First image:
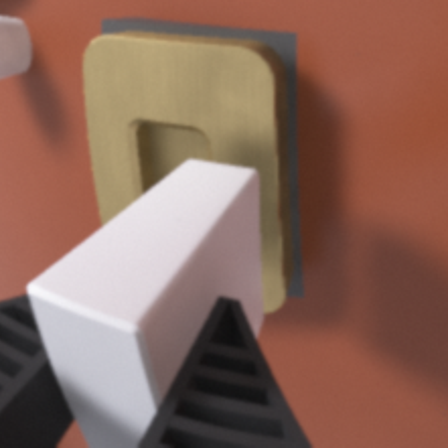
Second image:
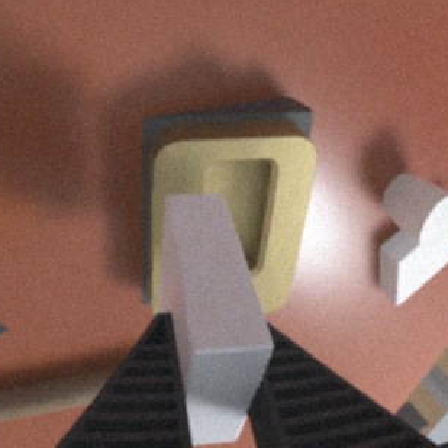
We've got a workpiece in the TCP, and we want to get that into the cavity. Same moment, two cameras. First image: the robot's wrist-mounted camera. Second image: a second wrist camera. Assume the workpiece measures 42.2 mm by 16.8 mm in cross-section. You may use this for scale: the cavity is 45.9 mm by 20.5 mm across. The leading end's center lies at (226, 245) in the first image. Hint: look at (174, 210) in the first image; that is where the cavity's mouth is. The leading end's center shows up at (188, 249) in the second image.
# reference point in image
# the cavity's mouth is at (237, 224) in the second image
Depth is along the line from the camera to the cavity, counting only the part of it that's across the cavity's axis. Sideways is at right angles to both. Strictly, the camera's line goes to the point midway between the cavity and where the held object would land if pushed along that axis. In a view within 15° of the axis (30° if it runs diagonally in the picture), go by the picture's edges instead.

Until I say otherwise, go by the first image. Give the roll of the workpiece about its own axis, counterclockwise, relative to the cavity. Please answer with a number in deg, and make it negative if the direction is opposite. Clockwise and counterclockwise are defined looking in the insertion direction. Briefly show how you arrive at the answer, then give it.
Across its leading end, its midline runs from (195, 239) to (258, 250)
Matched to the cavity, that would run from (195, 240) to (258, 249)
So it's rolled about 2° clockwise
Final answer: -2

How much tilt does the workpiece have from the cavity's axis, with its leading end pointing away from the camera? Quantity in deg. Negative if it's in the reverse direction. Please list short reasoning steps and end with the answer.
If it were straight, the workpiece would be seen about 38° from end-on
It's seen about 36° from end-on
Its back end leans 38 - 36 = 2° towards the camera, so its leading end points away from the camera
Final answer: 2

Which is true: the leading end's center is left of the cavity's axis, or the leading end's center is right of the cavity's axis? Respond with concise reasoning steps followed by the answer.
Leading end at (226, 245), cavity at (174, 210)
Gap along the axis ≈ 11.8 mm
Pushed straight in, it lands at (240, 222)
Its miss has a component of 59.4 px right
Scale that way ≈ 3.94 px/mm
Offset = 59.4 / 3.94 = 15.1 mm
Final answer: Right
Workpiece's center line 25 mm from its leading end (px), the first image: (187, 304)
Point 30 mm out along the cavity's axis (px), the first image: (119, 268)
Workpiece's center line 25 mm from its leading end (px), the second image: (200, 307)
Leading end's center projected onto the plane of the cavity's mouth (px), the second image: (183, 227)
